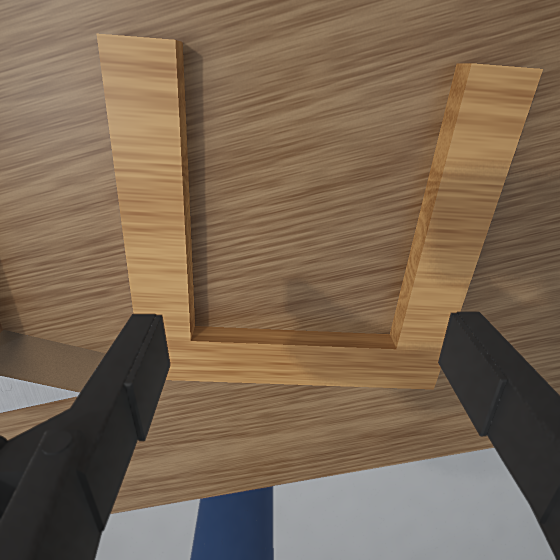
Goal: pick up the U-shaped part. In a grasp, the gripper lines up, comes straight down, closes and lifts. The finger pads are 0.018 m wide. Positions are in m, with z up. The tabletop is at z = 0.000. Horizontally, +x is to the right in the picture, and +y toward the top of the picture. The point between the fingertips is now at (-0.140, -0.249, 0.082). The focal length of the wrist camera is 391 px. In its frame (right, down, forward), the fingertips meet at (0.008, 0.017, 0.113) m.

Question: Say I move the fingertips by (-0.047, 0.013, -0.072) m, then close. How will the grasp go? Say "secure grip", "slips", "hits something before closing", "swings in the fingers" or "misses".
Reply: secure grip

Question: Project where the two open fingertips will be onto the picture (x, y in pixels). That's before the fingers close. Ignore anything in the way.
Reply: (91, 215) and (277, 214)

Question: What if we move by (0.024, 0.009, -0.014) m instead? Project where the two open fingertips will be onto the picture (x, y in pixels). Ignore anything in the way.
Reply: (252, 288) and (508, 286)

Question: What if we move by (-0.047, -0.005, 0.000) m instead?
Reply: (7, 356) and (283, 353)

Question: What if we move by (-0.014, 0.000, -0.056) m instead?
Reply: (165, 256) and (358, 256)
